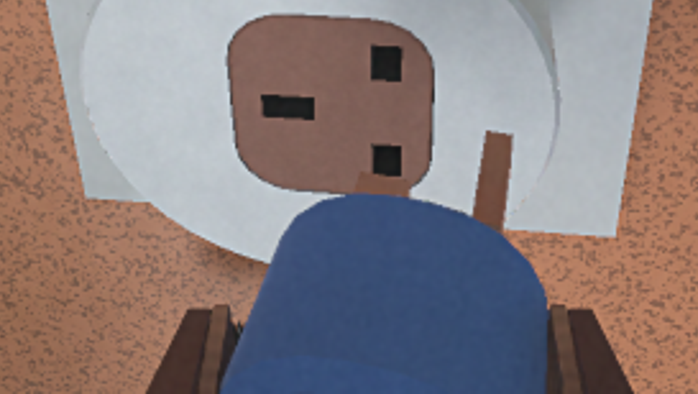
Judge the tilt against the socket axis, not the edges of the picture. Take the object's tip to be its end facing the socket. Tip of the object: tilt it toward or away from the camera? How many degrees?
Toward, 3°
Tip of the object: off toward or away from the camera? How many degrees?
Away, 3°
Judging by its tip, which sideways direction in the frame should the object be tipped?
Left
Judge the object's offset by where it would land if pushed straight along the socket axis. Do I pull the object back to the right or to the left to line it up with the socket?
left
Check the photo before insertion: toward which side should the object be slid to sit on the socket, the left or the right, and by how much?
The left, 18 mm
